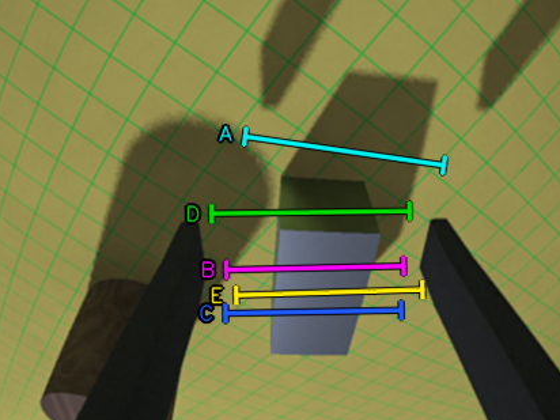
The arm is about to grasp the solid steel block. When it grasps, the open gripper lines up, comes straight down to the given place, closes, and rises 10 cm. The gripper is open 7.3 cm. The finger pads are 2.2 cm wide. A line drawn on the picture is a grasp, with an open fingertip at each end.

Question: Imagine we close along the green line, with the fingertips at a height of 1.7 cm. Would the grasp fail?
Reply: No.
